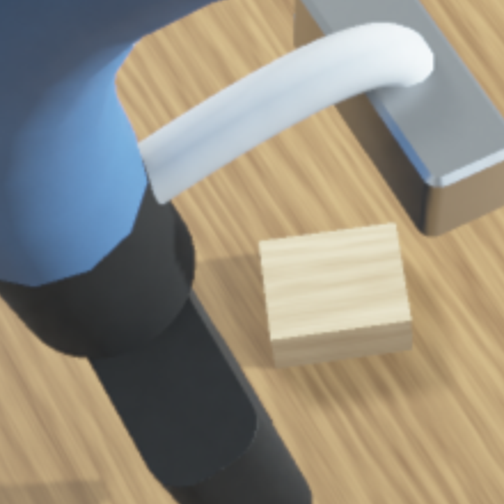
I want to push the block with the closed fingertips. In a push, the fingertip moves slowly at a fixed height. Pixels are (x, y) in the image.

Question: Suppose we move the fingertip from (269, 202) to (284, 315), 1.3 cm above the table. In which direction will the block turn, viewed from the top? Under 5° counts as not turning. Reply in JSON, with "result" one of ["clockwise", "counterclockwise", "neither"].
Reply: {"result": "counterclockwise"}
